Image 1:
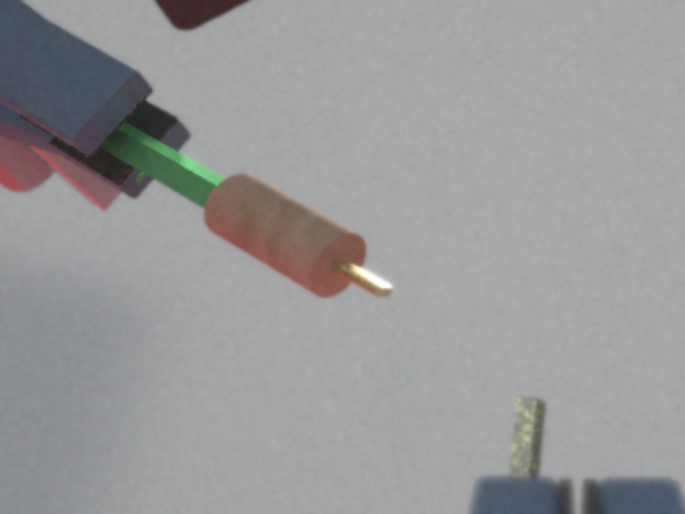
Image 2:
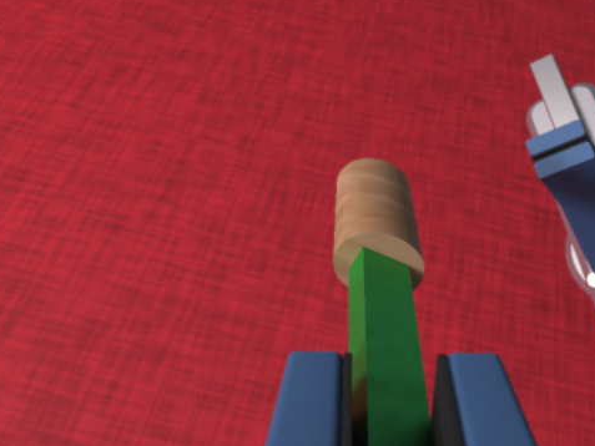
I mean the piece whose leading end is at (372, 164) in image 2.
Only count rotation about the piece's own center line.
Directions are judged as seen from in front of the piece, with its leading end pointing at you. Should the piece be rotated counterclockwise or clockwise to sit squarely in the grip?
clockwise
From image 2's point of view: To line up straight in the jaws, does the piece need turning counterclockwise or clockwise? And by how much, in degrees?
26° counterclockwise
